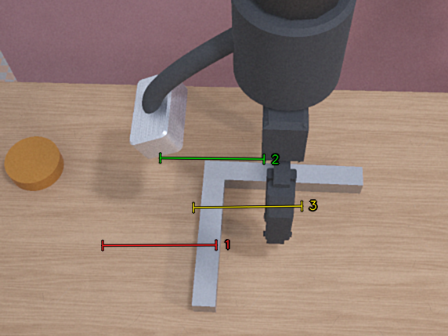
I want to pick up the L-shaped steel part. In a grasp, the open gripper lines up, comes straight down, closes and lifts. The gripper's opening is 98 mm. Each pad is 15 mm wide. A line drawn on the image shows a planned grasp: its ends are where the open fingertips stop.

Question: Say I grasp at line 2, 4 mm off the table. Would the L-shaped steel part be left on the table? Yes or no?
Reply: Yes
